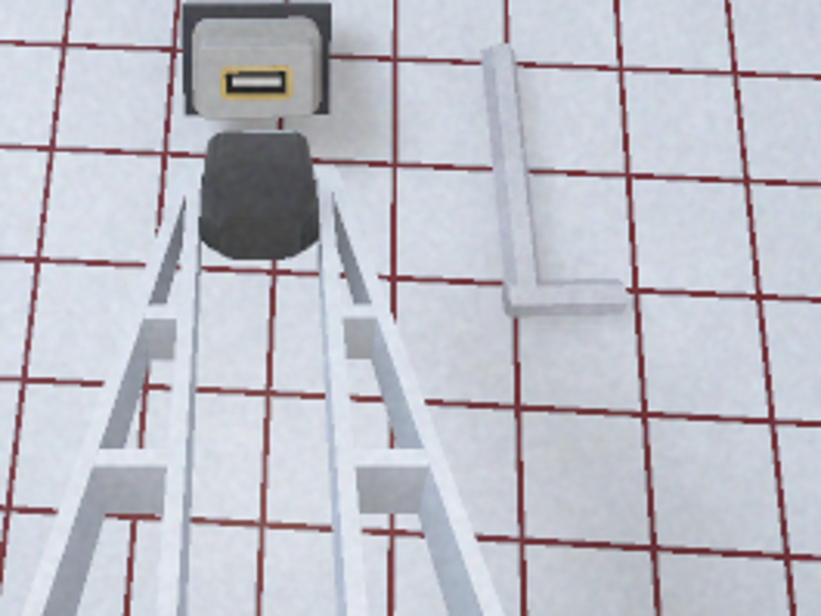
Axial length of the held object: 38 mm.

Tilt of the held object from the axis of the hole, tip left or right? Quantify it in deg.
0°

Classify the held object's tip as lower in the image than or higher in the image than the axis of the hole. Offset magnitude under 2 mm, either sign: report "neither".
neither
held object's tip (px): (257, 142)
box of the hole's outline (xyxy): [225, 71, 287, 94]
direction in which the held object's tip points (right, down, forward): [0.01, -0.33, 0.94]
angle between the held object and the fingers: 26°

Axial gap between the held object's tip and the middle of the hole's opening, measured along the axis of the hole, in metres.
Unclear when looking along the axis: roughly 0.0250 to 0.0460 m. A look from the side would settle it.
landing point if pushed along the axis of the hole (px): (257, 82)
